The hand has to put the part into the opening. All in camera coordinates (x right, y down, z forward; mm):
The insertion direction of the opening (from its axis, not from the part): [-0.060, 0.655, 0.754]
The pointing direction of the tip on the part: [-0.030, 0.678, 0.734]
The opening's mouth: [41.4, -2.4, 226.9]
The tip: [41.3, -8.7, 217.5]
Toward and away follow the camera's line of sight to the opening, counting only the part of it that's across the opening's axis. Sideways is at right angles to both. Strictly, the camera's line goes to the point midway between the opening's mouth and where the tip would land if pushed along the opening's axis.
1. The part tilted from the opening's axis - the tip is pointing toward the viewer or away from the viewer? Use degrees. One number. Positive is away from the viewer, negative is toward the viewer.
-1.1
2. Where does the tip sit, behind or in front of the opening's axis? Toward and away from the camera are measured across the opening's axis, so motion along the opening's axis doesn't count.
In front
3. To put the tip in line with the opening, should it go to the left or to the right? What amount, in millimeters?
0 mm
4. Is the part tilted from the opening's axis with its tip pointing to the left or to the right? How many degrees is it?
Right, 2.2 deg
